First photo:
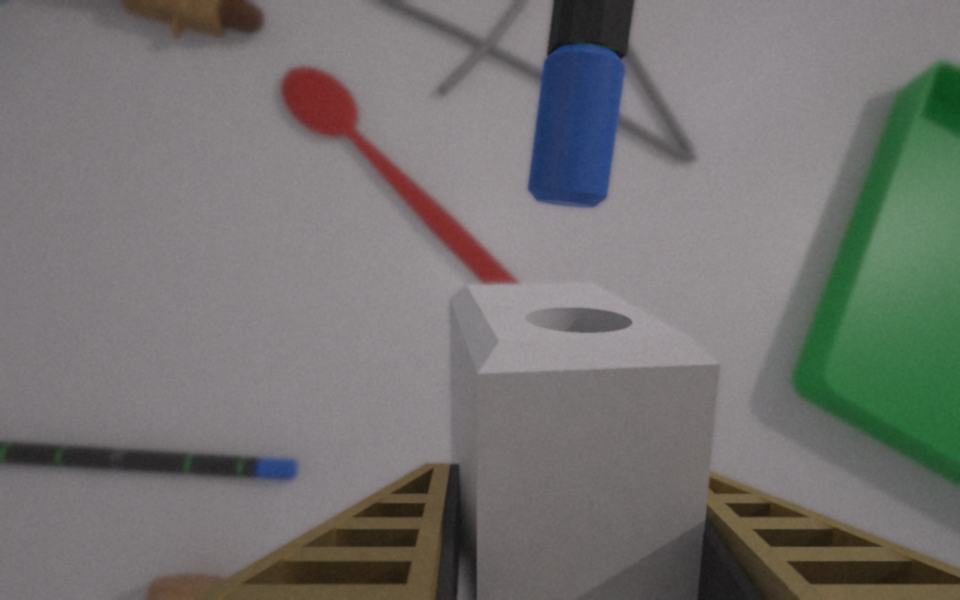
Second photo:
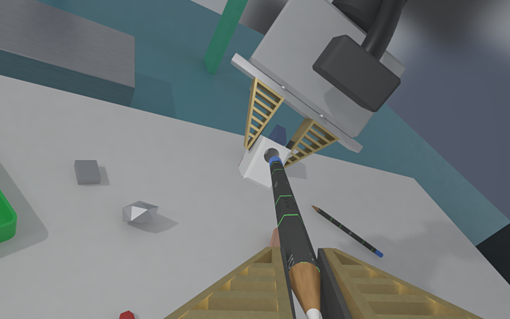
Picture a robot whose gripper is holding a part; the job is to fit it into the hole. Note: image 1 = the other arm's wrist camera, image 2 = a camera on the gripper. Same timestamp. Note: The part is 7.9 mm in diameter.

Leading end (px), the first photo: (565, 204)
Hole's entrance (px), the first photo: (577, 318)
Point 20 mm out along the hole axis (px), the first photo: (586, 108)
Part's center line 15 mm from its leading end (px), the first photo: (586, 46)
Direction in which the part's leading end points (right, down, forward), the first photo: [-0.12, 0.99, 0.10]
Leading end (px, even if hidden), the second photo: (275, 161)
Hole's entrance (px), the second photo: (271, 155)
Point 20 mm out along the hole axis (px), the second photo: (278, 160)
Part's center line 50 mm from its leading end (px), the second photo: (280, 182)
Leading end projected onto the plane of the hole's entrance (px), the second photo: (271, 159)
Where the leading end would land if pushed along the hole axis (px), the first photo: (561, 314)
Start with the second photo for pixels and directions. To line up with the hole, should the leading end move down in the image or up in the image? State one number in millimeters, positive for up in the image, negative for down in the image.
+2.2
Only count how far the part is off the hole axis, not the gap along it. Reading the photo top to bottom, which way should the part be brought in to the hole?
Toward the top
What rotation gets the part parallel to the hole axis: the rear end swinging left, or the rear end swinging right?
Right
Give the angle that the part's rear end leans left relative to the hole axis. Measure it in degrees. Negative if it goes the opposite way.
+8.9
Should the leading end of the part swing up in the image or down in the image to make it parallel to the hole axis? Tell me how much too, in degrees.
Down, 1.2 degrees
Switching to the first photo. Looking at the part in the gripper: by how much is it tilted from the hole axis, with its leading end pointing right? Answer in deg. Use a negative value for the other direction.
-5.6
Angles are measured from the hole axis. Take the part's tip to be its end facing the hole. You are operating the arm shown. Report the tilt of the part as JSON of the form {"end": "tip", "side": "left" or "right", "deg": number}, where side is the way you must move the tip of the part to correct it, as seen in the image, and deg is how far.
{"end": "tip", "side": "right", "deg": 5.6}
